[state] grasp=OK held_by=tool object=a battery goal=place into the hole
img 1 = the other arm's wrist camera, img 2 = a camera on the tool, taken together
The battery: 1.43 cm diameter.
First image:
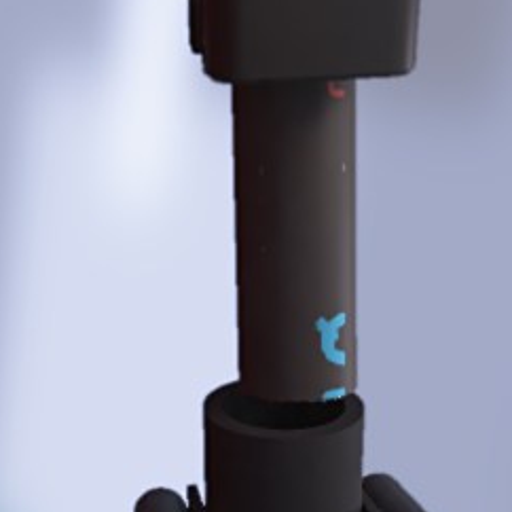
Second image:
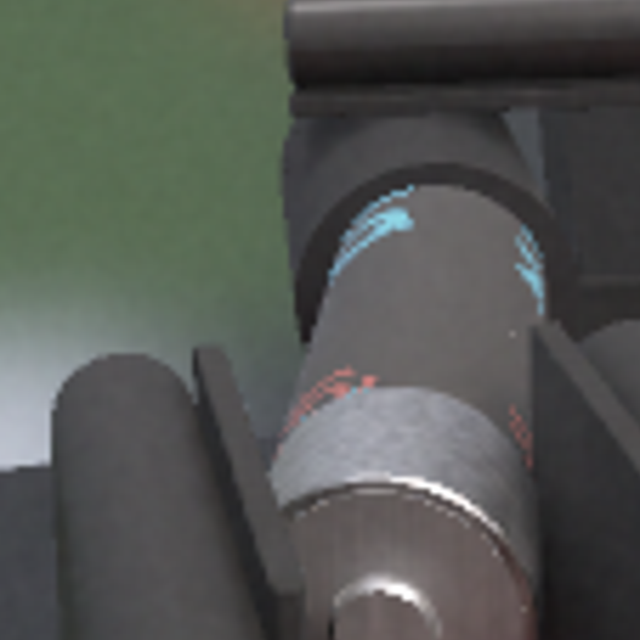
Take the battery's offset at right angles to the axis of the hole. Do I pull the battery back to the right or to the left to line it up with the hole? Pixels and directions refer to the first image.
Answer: left

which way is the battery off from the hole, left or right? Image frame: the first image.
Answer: right

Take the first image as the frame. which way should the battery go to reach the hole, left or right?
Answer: left

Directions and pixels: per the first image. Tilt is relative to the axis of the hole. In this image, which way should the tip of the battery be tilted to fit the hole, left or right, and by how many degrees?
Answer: Left, 2 degrees

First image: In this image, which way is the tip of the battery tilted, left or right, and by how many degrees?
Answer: Right, 2 degrees

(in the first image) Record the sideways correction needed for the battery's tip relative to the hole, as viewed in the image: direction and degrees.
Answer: Left, 2°

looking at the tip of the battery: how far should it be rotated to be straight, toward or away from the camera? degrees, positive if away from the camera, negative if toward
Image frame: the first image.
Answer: +8°

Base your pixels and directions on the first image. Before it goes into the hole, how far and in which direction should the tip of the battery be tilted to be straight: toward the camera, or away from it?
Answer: 8° away from the camera
